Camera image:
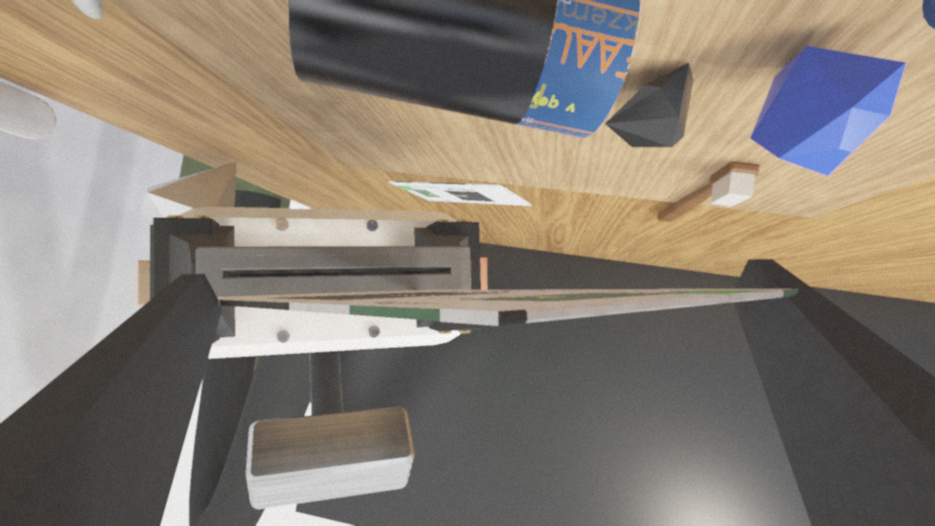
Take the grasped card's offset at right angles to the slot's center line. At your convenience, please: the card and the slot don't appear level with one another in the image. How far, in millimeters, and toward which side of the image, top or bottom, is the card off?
Toward the bottom, 6 mm
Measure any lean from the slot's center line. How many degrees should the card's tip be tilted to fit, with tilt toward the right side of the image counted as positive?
23°
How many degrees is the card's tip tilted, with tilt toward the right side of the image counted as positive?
-23°
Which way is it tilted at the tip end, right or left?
left
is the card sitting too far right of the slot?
no
